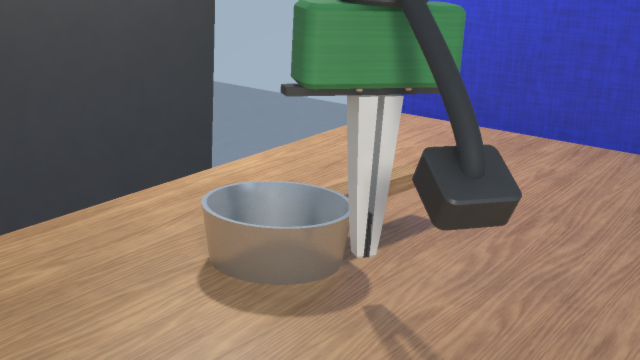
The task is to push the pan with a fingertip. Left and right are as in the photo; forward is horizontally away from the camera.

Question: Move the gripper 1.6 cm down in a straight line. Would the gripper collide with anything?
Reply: No
